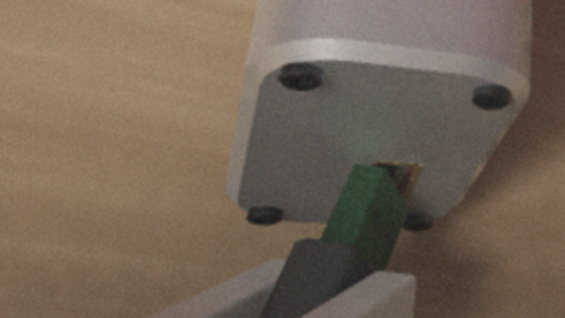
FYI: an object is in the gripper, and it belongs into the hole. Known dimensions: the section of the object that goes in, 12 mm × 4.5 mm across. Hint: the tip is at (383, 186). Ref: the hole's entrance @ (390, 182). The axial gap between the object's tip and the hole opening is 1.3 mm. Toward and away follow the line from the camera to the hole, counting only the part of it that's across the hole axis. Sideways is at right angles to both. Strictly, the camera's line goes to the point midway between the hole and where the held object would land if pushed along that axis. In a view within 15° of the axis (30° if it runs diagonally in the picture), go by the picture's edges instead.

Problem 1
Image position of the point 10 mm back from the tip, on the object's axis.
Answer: (354, 254)
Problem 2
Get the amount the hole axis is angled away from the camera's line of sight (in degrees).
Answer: 68
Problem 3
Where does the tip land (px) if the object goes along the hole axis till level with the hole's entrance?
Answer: (383, 177)
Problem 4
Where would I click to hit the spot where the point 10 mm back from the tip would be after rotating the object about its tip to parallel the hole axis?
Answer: (375, 257)
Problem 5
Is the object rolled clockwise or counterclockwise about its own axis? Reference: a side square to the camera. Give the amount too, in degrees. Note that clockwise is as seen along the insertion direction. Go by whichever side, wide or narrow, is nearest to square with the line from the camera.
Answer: 26° counterclockwise
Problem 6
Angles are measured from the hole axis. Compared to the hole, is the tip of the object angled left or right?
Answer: Right.
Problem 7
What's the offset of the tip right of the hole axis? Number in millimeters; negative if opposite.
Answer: -1
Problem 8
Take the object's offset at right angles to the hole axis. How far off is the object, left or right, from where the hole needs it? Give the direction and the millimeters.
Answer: 1 mm left
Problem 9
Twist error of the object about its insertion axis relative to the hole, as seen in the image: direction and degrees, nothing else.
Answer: counterclockwise 27°
